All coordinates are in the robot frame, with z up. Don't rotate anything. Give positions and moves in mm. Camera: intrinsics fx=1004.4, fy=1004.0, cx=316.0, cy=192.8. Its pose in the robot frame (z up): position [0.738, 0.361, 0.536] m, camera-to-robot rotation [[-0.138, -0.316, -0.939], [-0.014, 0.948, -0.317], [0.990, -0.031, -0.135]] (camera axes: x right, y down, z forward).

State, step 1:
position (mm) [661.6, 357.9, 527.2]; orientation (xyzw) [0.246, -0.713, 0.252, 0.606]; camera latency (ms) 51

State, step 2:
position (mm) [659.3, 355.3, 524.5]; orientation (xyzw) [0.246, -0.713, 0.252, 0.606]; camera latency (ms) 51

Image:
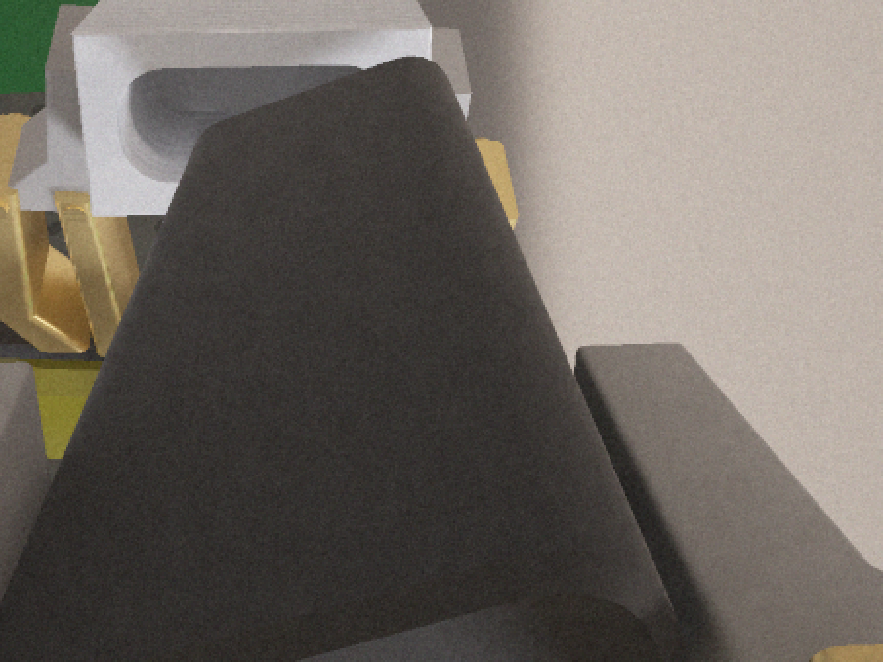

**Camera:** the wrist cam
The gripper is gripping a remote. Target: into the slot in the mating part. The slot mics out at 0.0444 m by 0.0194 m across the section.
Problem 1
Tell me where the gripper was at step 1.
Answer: [661.6, 357.9, 527.2]
